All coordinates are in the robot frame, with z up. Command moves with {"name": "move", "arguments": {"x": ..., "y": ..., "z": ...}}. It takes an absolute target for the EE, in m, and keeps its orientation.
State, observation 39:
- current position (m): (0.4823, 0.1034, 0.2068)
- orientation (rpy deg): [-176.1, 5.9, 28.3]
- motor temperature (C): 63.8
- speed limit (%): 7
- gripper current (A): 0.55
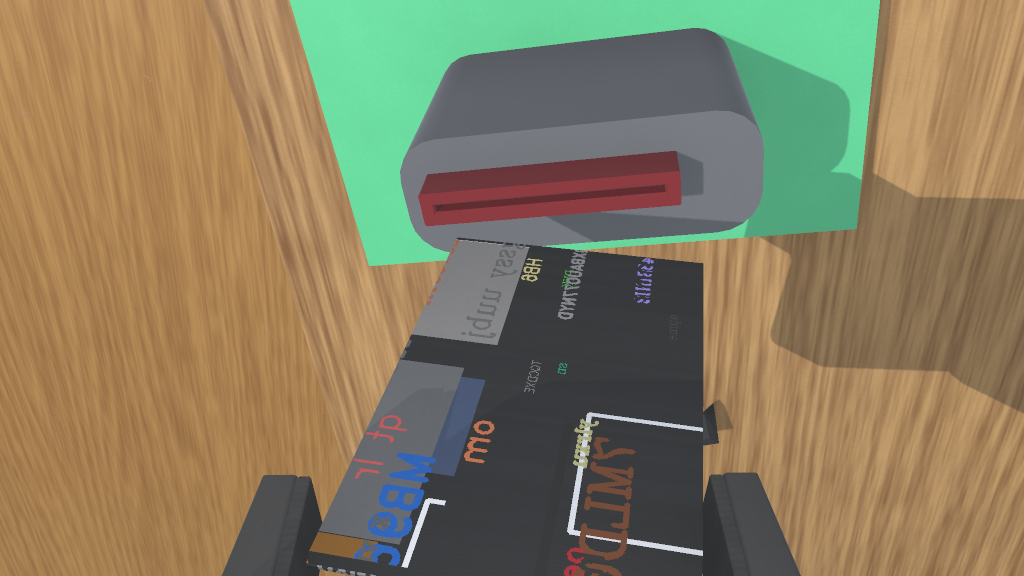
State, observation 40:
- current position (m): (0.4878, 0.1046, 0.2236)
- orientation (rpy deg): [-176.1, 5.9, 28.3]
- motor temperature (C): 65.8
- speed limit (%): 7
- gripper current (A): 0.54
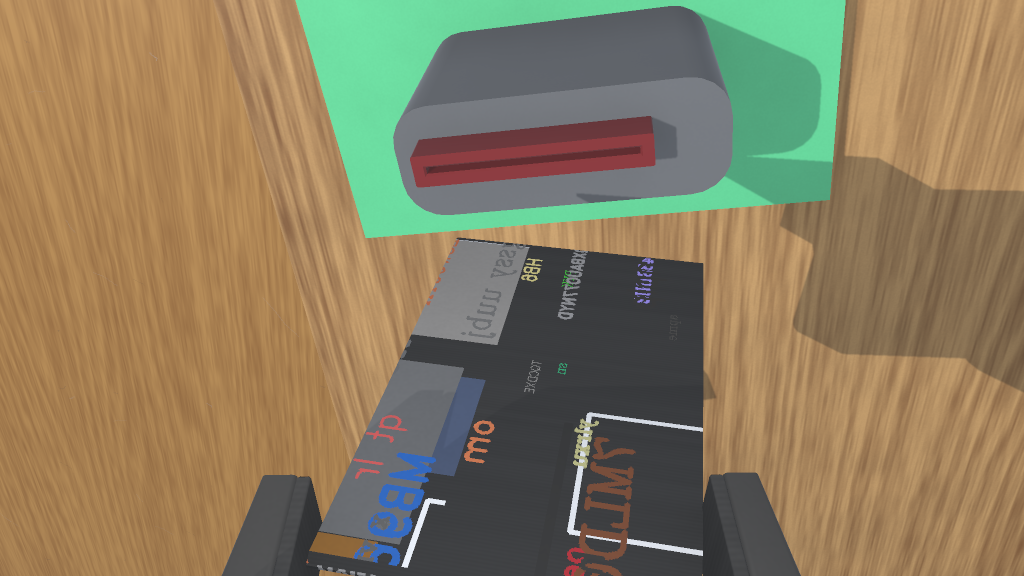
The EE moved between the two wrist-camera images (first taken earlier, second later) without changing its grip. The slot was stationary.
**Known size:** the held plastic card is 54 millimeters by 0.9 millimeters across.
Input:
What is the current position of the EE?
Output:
(0.4878, 0.1046, 0.2236)
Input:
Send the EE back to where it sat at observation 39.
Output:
{"name": "move", "arguments": {"x": 0.4823, "y": 0.1034, "z": 0.2068}}
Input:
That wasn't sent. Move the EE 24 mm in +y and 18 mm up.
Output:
{"name": "move", "arguments": {"x": 0.4878, "y": 0.1286, "z": 0.2416}}
